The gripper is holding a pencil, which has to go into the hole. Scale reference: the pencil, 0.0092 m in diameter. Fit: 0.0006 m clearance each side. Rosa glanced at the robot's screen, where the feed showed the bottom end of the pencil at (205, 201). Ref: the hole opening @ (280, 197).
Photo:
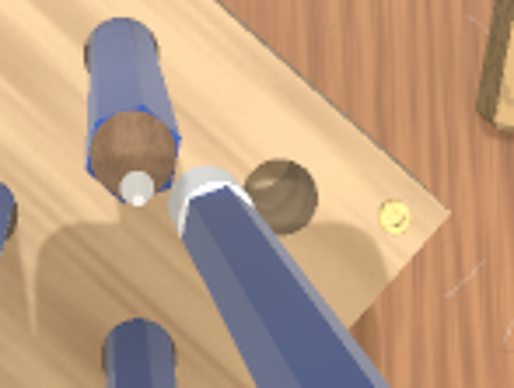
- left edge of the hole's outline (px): (241, 197)
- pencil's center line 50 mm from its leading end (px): (286, 331)
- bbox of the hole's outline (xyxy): [242, 159, 318, 235]
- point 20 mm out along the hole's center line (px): (299, 234)
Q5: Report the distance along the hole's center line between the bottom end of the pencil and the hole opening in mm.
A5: Unclear when looking along the axis: roughly 16 to 38 mm. A side view would help.
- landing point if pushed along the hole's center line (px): (194, 165)
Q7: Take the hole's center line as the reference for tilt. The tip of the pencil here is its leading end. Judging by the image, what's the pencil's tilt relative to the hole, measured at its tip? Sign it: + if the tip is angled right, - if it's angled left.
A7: -4°
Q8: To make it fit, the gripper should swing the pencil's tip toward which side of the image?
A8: Right
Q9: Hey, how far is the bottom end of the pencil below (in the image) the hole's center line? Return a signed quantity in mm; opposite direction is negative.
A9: -4
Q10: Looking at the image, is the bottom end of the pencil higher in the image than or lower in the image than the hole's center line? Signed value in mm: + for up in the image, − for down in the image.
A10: 4
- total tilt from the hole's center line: 4°
